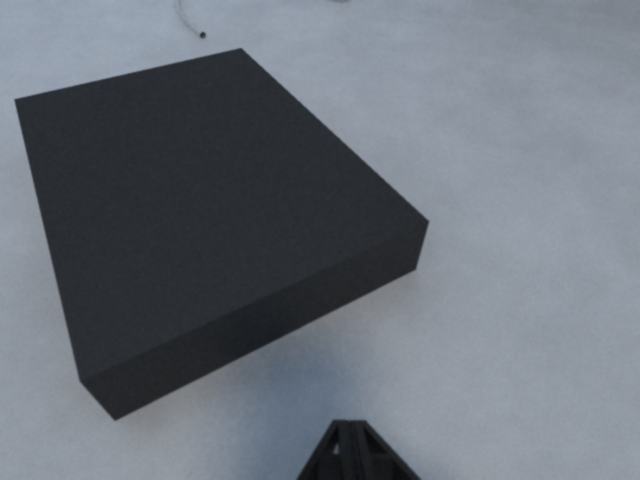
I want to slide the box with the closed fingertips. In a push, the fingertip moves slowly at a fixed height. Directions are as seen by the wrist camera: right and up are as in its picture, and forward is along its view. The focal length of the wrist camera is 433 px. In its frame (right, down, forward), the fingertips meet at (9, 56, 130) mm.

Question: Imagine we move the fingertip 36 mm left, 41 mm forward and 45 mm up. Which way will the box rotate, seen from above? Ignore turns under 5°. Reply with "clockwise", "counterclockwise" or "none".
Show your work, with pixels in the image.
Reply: The push goes from (349, 428) to (250, 270).
In the image, it goes mostly up.
The center of mass is at (197, 177). Projected to the push's height, it's at (200, 190).
The push's line passes through the center of mass.
Pushing up, through the center of mass, slides it with almost no turn.
Answer: none

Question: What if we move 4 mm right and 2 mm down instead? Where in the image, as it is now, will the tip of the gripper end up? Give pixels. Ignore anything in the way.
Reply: (364, 435)

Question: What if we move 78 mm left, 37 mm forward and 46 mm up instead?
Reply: (141, 268)

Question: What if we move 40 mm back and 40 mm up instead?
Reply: (362, 319)
